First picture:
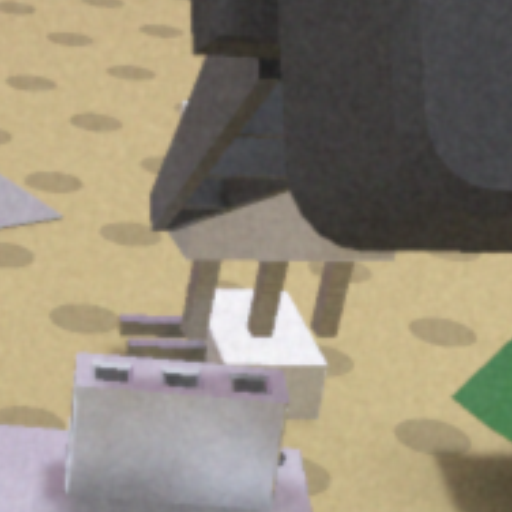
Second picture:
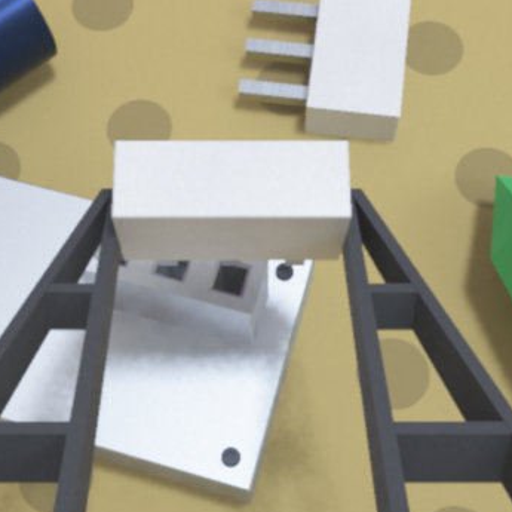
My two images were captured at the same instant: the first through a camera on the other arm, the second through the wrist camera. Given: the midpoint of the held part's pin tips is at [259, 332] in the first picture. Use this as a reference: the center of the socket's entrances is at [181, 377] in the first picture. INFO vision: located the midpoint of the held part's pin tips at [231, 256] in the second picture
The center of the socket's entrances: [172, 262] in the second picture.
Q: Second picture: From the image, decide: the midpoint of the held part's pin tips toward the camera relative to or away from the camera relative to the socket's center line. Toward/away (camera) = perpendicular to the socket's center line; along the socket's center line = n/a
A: Toward

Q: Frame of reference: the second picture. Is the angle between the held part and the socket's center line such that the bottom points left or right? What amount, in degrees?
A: Left, 1 degree

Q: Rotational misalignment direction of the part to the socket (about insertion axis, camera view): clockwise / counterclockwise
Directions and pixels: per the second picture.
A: counterclockwise

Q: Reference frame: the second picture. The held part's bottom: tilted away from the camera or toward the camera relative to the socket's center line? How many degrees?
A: Away, 4 degrees

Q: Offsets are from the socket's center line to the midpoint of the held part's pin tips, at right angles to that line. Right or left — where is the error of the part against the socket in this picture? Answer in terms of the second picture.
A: Right

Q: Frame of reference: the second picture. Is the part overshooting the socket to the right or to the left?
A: right
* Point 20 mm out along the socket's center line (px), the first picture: [195, 271]
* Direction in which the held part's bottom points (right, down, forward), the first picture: [-0.15, 0.85, 0.50]
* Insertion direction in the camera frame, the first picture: [-0.10, 0.88, 0.47]
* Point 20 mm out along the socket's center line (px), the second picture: [163, 222]
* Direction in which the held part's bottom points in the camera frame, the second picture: [0.00, 0.37, 0.93]
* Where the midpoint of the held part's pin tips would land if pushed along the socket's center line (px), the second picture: [233, 273]
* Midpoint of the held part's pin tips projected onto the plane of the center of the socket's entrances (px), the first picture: [251, 381]
